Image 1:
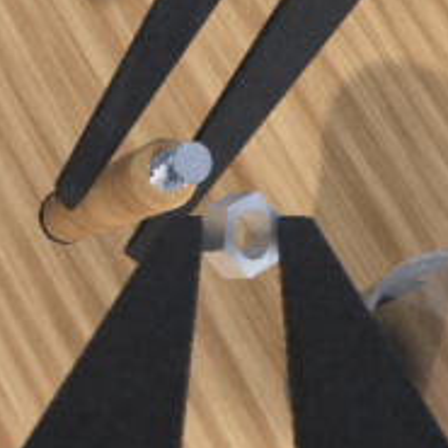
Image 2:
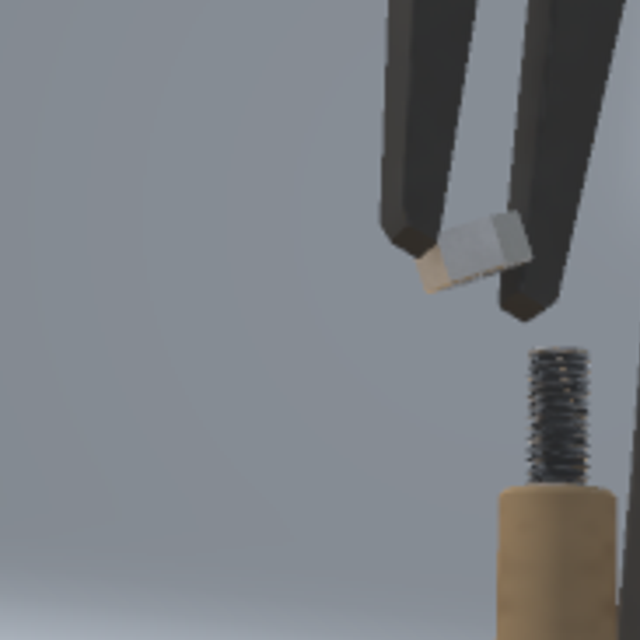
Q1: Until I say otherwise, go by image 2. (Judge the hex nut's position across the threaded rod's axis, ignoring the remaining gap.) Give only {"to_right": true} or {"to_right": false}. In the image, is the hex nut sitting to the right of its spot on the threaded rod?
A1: {"to_right": false}

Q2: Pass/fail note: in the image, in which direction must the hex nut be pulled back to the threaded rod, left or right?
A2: Right

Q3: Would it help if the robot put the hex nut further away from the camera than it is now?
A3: No

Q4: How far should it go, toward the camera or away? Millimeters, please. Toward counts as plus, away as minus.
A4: +7.7 mm

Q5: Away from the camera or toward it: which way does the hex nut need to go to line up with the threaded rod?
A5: toward

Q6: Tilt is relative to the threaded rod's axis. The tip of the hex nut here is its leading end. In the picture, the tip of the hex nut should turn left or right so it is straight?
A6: left

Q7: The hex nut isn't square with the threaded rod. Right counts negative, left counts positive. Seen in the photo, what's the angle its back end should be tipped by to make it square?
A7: -19°

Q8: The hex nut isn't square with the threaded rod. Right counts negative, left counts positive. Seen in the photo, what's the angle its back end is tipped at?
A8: 19°

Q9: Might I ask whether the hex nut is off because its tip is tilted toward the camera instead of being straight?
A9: No
